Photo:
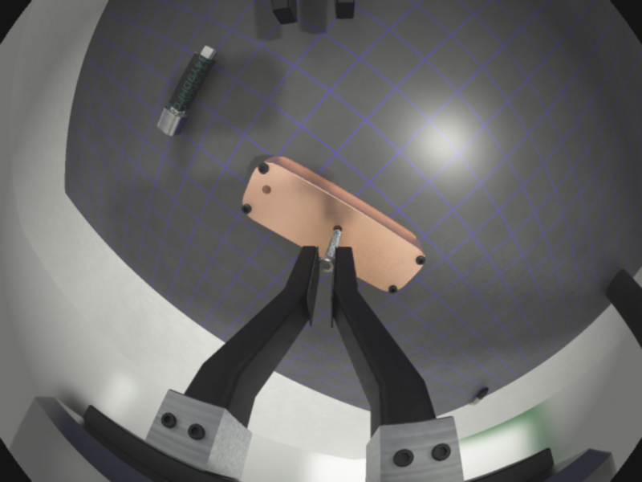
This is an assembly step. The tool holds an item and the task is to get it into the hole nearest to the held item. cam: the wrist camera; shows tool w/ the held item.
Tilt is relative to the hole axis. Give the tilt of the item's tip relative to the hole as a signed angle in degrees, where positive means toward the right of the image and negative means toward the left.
+4°
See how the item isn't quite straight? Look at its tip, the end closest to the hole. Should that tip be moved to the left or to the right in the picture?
Left
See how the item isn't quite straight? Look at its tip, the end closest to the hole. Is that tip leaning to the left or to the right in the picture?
Right
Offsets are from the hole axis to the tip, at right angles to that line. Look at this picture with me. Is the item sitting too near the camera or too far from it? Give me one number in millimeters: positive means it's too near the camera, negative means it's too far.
-1.7 mm
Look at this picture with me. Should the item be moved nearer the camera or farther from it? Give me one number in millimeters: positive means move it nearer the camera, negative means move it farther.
+1.7 mm
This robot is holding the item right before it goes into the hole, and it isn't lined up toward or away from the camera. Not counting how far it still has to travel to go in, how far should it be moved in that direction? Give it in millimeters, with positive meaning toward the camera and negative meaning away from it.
+1.7 mm
